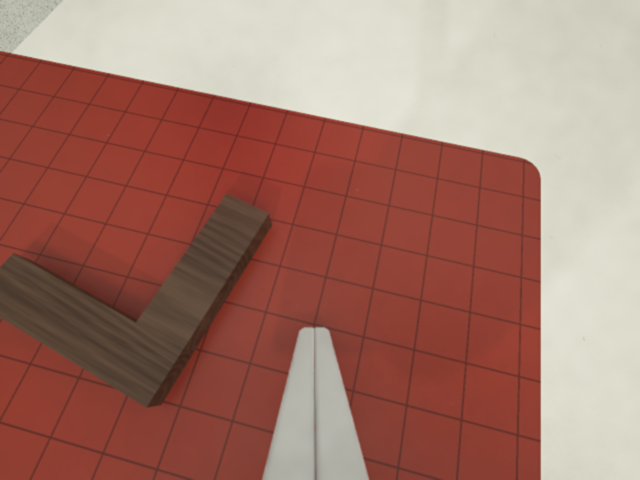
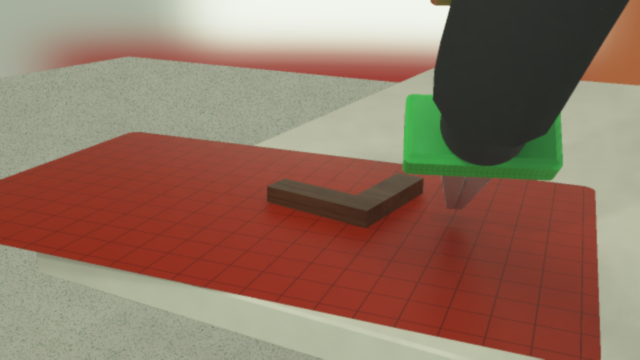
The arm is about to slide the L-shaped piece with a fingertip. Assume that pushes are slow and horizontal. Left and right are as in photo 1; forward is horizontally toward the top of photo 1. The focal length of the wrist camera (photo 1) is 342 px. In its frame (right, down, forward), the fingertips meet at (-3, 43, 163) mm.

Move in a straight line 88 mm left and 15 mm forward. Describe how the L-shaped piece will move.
It slides along with almost no turn.
